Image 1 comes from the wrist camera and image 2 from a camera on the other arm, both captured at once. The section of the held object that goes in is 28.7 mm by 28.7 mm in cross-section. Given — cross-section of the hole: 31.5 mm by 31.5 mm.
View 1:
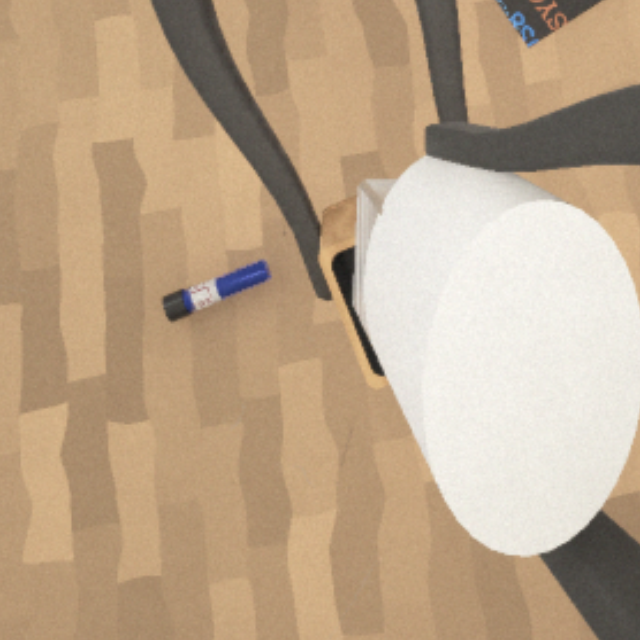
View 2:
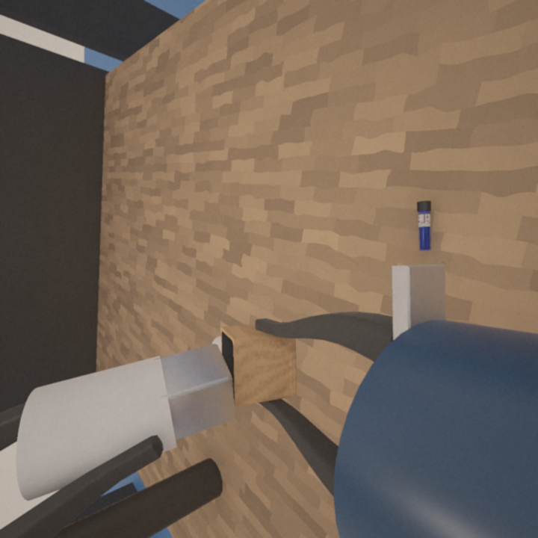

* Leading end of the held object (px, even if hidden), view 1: (418, 242)
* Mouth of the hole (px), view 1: (417, 293)
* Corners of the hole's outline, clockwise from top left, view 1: (326, 256), (458, 204), (504, 328), (375, 381)
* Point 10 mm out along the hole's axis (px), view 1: (420, 309)
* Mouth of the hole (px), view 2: (227, 363)
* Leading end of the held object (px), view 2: (225, 379)
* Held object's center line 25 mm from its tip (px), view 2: (176, 394)
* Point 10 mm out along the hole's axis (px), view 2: (209, 365)
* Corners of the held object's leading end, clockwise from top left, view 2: (216, 343), (232, 377), (235, 418), (220, 381)
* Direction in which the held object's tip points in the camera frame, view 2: [0.92, -0.17, 0.36]
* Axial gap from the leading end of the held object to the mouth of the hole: 3.7 mm
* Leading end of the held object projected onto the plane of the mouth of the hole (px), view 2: (232, 378)
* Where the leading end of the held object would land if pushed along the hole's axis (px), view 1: (417, 237)

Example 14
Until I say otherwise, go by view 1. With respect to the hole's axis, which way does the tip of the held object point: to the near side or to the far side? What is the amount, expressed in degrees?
3° to the far side

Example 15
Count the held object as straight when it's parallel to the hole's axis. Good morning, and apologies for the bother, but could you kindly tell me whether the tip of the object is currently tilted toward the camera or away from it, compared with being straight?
Away

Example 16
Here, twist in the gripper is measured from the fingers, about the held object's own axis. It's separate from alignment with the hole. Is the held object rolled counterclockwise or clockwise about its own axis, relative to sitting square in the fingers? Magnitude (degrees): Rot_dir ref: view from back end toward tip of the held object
6° clockwise

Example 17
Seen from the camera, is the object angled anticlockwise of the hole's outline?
No

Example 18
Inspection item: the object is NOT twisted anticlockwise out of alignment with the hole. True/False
True

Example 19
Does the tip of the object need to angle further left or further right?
Further right

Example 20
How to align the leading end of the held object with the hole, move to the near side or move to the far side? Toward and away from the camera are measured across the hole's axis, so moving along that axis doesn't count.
Far side

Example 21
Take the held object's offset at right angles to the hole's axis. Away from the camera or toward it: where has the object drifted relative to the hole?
Toward it

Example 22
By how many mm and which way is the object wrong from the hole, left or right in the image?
2.7 mm right

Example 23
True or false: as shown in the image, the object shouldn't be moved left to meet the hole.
False

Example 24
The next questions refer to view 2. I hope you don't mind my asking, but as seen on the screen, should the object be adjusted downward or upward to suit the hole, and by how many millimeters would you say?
Upward, 8.2 mm

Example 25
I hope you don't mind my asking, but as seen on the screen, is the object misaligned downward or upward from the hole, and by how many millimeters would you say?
Downward, 8.2 mm
